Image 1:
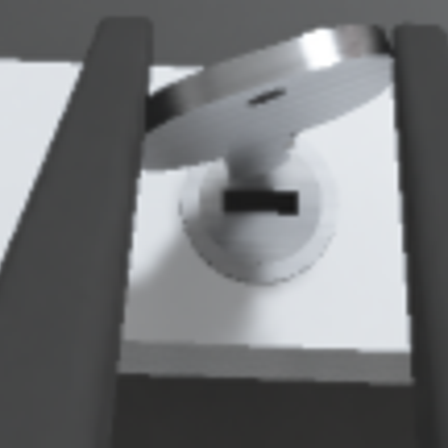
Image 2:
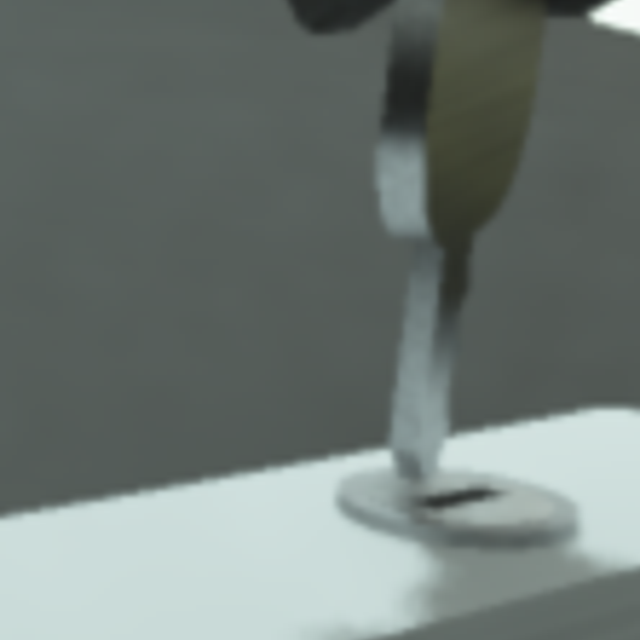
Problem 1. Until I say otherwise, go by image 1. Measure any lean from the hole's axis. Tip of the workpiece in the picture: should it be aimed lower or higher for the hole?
lower
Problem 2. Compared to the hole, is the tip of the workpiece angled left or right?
Right.
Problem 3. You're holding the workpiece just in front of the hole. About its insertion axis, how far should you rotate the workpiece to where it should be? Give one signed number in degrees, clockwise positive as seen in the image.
+20.1°
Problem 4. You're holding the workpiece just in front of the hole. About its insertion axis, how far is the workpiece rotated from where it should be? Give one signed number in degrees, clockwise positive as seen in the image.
-20.1°
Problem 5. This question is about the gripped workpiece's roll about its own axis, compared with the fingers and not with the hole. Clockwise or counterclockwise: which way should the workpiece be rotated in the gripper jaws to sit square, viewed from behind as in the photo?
Clockwise
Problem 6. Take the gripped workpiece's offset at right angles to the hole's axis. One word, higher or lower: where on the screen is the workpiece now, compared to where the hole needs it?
higher
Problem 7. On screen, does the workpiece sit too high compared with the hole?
Yes
